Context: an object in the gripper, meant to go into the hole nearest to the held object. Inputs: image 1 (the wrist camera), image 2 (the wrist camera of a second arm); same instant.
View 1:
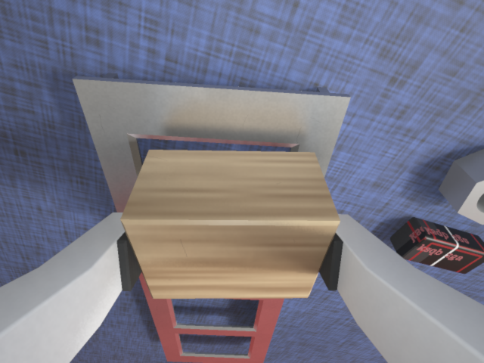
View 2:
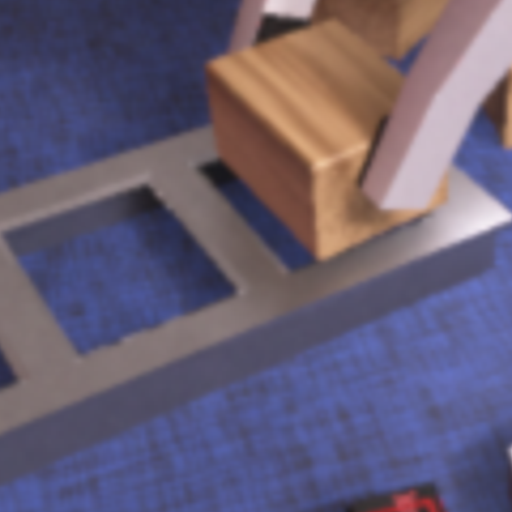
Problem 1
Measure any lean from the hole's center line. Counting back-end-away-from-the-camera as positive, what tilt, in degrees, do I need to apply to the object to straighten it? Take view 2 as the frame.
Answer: 3 degrees
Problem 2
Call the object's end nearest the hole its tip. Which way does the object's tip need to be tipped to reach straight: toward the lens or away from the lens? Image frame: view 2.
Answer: Toward the lens, by 3°.
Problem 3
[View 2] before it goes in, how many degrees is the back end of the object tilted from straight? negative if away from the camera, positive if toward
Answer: +3°
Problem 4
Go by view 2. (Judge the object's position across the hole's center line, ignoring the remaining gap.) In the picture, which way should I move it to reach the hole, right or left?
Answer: left
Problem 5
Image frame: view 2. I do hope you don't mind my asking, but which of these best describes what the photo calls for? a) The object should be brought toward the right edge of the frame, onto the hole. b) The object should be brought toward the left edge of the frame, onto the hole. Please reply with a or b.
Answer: b
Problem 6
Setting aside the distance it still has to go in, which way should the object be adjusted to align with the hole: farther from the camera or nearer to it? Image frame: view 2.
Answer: Farther
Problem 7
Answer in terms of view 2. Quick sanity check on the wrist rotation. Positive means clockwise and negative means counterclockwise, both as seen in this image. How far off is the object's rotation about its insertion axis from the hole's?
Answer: -2°
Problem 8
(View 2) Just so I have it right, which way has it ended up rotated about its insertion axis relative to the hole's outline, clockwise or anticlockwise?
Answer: Anticlockwise
